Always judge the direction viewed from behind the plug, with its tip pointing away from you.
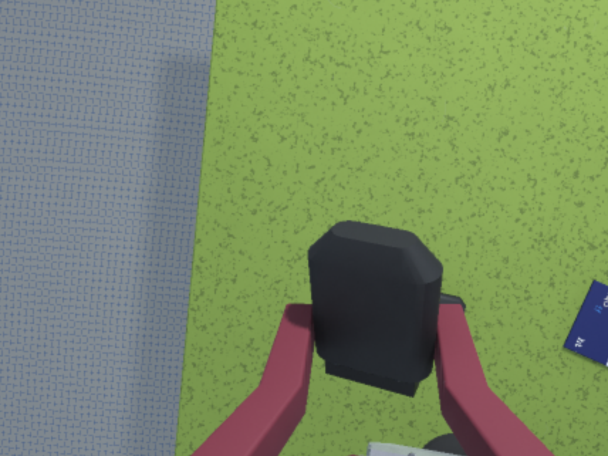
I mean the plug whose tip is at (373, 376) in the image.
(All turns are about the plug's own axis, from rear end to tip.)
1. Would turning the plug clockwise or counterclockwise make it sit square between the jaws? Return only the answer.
Counterclockwise
